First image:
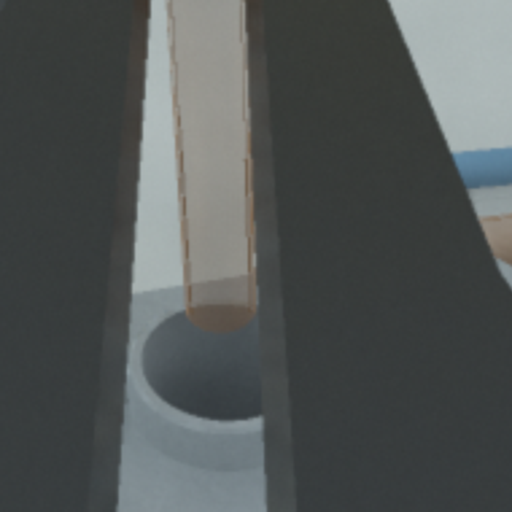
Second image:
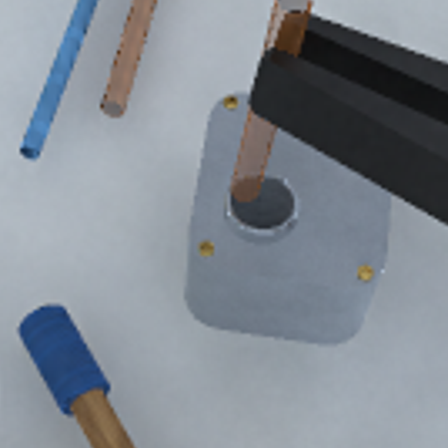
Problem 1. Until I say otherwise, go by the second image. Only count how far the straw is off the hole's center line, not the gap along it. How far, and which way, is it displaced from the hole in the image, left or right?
5.3 mm left
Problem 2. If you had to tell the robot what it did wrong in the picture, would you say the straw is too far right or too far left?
I'd say it's too far left.
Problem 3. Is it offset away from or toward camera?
Away
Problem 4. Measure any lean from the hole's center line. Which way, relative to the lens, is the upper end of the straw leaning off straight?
Toward the lens
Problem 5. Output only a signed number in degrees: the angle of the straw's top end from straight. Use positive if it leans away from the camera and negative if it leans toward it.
-4.2
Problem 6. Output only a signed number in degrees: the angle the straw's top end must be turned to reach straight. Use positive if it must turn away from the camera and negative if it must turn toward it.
4.2
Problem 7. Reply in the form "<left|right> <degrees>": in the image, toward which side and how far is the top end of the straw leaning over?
right 3.4
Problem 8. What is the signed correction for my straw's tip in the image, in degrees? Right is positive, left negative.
3.4°
